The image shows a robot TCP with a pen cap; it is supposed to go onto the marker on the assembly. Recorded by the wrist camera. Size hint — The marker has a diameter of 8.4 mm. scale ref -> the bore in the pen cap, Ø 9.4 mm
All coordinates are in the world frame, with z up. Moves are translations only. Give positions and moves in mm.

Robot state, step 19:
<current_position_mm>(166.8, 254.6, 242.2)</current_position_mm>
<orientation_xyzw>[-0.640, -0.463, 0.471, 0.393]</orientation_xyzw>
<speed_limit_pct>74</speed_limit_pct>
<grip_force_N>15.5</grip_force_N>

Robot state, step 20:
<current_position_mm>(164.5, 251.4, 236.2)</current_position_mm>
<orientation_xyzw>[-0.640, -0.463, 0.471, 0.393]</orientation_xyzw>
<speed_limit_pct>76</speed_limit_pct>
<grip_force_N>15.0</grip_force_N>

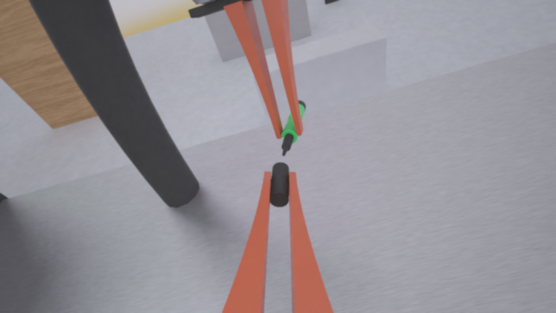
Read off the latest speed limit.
76%
